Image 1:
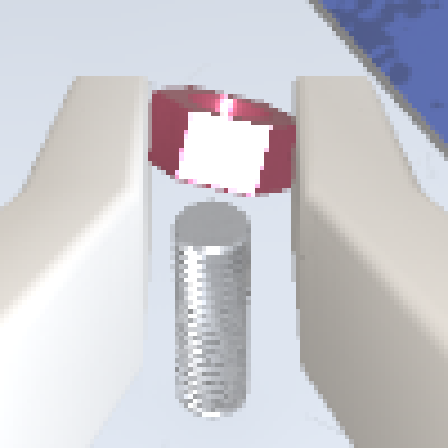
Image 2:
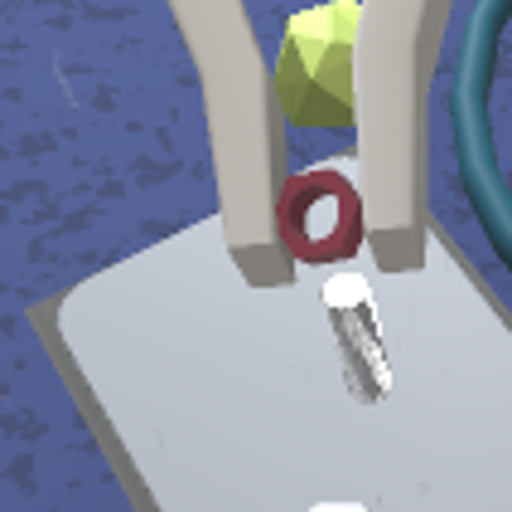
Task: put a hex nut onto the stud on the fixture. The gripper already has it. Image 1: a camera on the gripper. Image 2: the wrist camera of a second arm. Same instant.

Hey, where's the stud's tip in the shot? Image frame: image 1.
(212, 224)
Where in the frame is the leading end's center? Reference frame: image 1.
(214, 174)
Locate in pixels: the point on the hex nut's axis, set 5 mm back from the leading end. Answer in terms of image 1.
(230, 107)
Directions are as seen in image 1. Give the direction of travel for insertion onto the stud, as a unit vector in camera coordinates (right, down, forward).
[0.00, 0.73, 0.68]
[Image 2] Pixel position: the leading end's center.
(330, 222)
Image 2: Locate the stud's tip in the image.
(344, 291)
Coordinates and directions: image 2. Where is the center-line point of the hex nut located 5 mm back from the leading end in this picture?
(313, 213)
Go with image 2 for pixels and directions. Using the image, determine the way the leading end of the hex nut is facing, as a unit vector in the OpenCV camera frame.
[0.31, -0.01, 0.95]
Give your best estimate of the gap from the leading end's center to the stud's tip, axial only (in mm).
8.2
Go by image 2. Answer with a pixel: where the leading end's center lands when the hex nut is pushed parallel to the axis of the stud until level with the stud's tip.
(343, 269)
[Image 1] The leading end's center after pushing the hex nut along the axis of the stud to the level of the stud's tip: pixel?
(214, 256)
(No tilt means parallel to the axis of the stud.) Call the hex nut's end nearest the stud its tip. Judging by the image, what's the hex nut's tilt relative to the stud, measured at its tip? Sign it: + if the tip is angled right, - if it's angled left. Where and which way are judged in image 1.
-13°
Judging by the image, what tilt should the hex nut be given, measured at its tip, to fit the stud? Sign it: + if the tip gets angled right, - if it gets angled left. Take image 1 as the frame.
13°
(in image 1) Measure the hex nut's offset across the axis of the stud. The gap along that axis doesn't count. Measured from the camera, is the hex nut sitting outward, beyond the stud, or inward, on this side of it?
Inward
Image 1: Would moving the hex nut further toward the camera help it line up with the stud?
No
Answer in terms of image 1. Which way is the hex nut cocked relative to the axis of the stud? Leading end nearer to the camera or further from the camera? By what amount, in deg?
29° nearer
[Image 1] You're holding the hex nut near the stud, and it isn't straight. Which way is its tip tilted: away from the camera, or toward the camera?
toward
